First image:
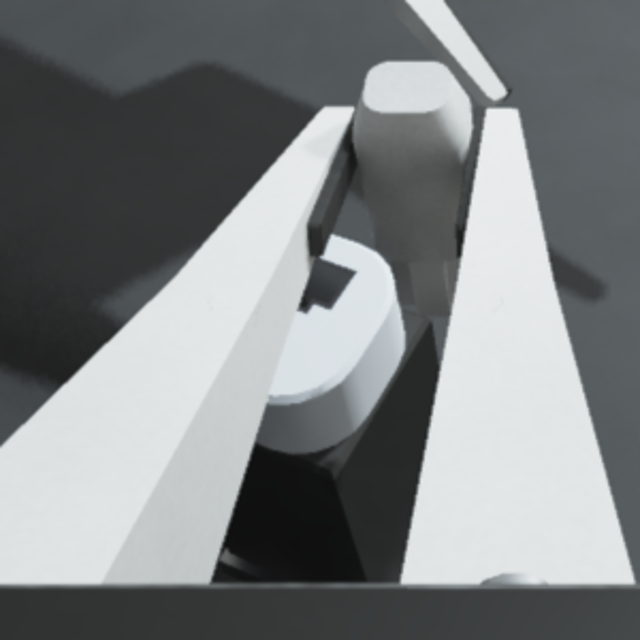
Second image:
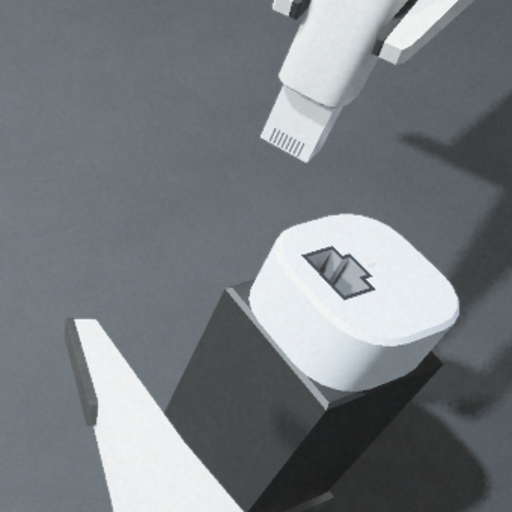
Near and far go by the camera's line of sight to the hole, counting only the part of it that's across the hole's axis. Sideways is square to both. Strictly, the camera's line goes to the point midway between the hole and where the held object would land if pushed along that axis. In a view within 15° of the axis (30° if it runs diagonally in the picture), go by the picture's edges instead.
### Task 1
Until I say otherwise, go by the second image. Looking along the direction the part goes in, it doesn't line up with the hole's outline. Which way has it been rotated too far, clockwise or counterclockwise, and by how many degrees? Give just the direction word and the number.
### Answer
counterclockwise 23
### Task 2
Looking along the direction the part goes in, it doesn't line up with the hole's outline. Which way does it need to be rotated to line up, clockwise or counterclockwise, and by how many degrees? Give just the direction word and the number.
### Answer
clockwise 23
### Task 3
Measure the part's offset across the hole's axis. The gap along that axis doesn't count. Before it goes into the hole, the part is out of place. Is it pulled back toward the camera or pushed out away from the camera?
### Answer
Pushed out
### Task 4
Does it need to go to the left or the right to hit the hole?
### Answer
right
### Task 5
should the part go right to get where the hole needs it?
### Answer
yes
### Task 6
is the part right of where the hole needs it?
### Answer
no
